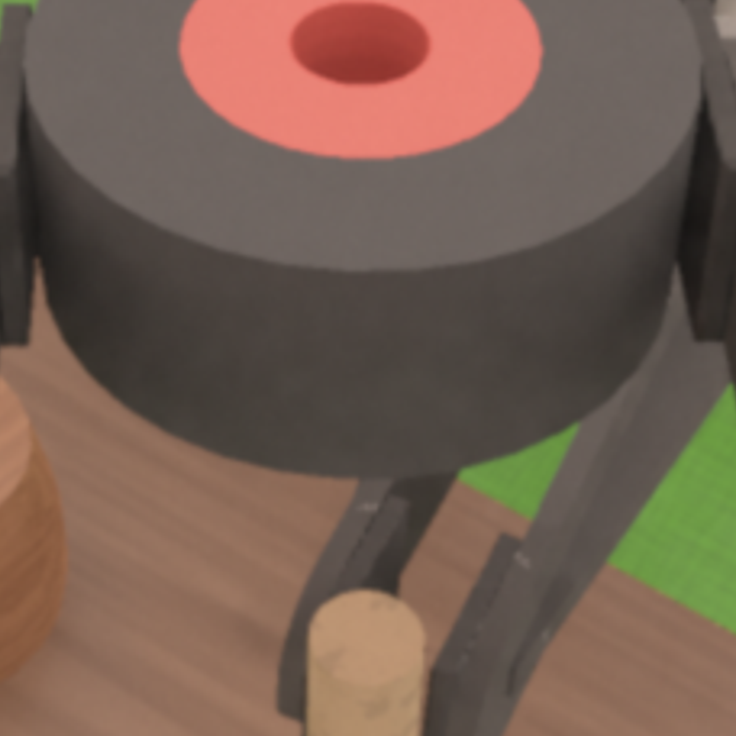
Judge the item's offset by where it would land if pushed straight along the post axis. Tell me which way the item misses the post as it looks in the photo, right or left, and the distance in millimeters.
Left, 1.9 millimeters

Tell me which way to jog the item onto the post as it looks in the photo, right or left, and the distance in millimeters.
Right, 1.9 millimeters

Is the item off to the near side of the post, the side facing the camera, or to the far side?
far

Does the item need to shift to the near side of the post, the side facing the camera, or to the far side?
near

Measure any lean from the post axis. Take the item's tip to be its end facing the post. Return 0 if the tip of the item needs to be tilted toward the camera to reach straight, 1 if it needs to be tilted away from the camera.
1

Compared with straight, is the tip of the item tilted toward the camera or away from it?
The tip is tilted 1.8° toward the camera.
